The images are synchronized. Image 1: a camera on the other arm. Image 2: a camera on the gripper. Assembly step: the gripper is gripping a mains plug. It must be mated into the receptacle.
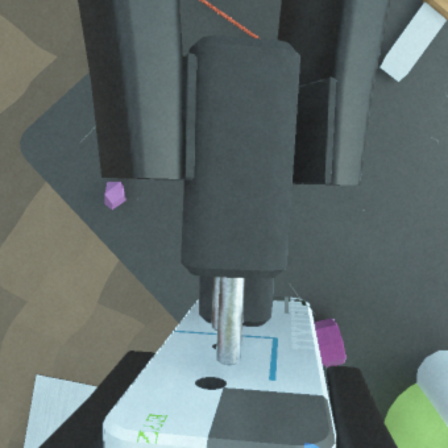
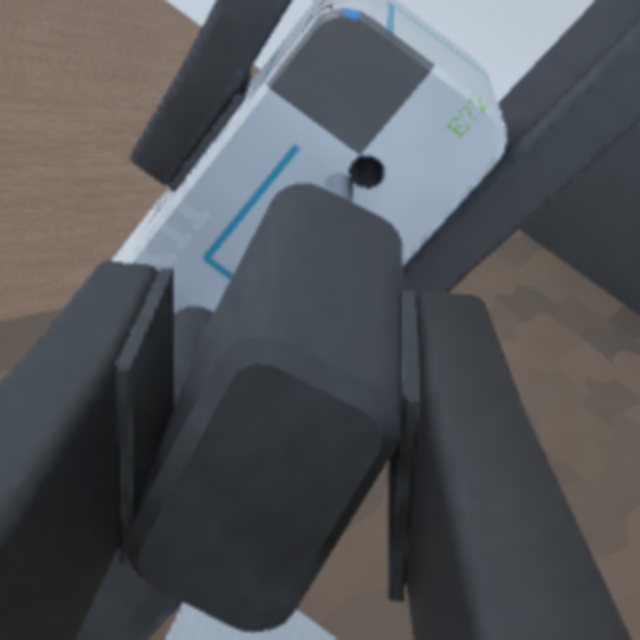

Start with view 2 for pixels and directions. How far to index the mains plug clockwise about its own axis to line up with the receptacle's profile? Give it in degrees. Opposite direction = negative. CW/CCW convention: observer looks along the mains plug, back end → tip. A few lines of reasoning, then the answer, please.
Across its tip, its midline runs from [298, 231] to [323, 244]
Matched to the receptacle, that would run from [299, 229] to [322, 246]
So it's rolled about 11° anticlockwise
Final answer: 11
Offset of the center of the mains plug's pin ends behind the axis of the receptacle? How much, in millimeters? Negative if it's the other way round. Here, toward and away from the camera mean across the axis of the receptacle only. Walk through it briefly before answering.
View 2: tip at [311, 238], receptacle at [328, 217]
View 1: tip at [224, 343], receptacle at [218, 363]
Let g be the gap along the axis, d the offset away from view 2's camera, and s the offset to the right in view 2
s ≈ -1.9 mm
In view 2 it looks 3.4 mm out along the axis: 0.44 g + 0.9 d + 0.01 s = 3.4
In view 1 it looks 3.7 mm out along the axis: 0.93 g + 0.33 d - 0.13 s = 3.7
Solving: g = 2.9 mm, d = 2.4 mm
Final answer: 2.4
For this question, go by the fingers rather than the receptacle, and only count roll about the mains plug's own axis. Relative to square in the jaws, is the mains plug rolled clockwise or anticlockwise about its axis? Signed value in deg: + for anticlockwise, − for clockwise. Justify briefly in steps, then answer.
Across its tip, its midline runs from [298, 231] to [323, 244]
Square in the fingers, that would run from [297, 236] to [325, 239]
So it's rolled about 23° clockwise
Final answer: -23
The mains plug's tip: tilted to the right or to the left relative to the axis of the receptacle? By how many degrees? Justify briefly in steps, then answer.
Tip at [311, 238]
50 mm back along its center line: [260, 476]
If it were straight, that would be at [265, 480]
The difference has a component of 6.2 px to the left
At about 10.42 px/mm, that's 6.2 / 10.42 = 0.6 mm
Its back end leans asin(0.6 / 50) = 1° that way, so its tip points to the right
Final answer: 1° right
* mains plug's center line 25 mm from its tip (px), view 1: [231, 216]
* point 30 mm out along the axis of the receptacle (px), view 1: [224, 205]
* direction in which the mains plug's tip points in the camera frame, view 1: [-0.05, 0.99, 0.11]
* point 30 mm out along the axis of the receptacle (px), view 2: [310, 330]
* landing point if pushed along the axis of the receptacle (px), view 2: [312, 229]
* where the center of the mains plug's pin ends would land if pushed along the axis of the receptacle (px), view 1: [223, 357]
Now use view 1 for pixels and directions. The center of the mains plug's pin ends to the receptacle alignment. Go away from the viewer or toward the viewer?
toward
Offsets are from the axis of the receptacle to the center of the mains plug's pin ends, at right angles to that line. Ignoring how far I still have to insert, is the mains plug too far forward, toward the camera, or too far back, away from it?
It's too far back.
